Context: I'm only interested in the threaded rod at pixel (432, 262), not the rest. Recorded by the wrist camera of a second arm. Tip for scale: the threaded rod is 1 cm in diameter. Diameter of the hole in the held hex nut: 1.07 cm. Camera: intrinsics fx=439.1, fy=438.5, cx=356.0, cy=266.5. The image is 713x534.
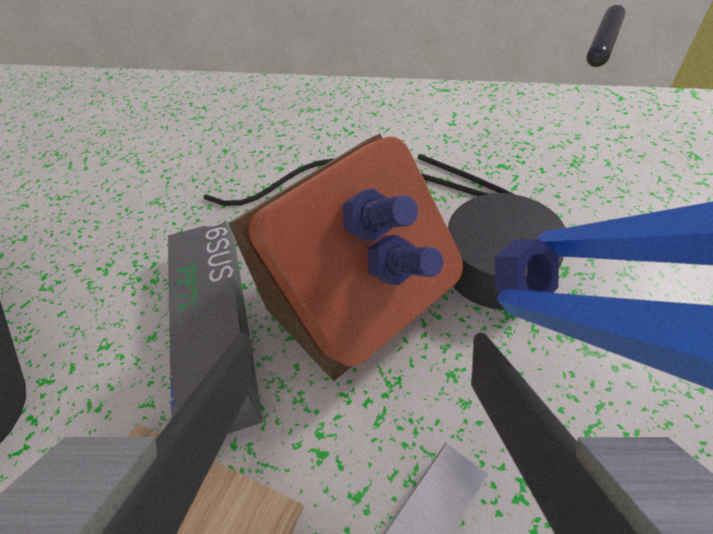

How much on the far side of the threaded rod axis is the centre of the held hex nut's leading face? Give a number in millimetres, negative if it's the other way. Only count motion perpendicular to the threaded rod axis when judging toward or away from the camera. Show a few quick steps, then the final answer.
Leading end at (514, 271), threaded rod at (432, 262)
Gap along the axis ≈ 23.4 mm
Pushed straight on, it lands at (459, 267)
Its miss has a component of 27.8 px farther from the camera
Scale that way ≈ 2.4 px/mm
Offset = 27.8 / 2.4 = 11.6 mm
Answer: 11.6

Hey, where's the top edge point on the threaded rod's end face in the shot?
(433, 247)

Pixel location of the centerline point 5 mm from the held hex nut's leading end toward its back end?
(528, 272)

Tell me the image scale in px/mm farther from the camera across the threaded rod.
2.5

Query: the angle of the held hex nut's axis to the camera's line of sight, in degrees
48

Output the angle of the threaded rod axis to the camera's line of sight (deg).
38

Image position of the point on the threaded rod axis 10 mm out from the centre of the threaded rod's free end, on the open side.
(452, 263)

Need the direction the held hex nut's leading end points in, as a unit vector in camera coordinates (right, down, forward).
[-0.47, -0.04, 0.88]

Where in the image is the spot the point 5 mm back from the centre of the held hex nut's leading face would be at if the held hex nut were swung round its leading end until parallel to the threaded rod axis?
(528, 272)

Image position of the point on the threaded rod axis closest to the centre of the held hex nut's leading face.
(484, 264)
